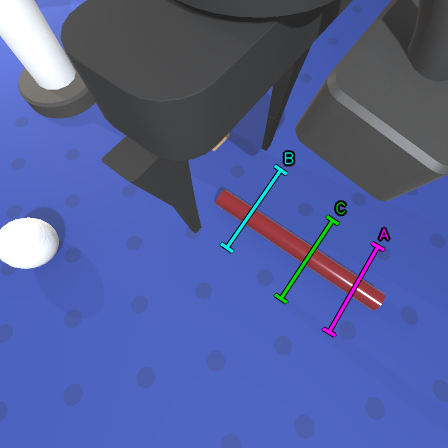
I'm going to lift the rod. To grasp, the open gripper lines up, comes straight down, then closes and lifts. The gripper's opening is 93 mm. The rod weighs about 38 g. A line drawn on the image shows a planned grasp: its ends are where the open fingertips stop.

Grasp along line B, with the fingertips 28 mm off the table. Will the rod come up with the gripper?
No
